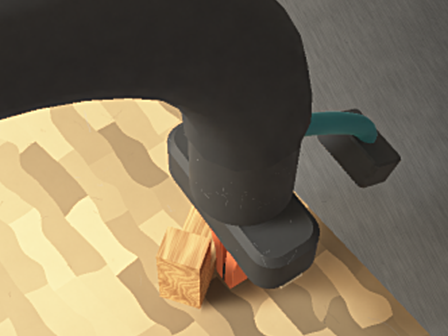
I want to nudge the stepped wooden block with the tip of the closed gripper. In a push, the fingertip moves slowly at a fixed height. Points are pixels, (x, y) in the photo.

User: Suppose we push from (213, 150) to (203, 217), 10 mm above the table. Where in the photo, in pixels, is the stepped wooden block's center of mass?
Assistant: (191, 256)

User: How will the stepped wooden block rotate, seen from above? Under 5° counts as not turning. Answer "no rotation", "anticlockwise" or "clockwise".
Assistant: no rotation
